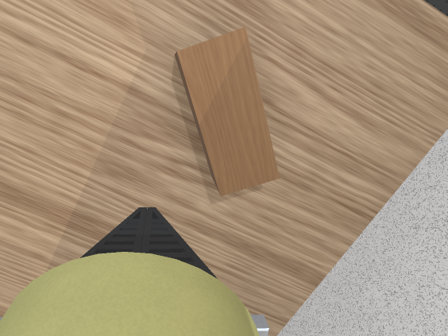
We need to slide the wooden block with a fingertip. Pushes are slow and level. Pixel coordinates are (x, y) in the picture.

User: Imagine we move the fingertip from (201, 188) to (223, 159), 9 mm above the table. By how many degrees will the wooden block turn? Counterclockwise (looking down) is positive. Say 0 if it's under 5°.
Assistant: 14

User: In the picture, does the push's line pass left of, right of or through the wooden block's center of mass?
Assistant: Right of it

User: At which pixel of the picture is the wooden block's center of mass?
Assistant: (225, 115)
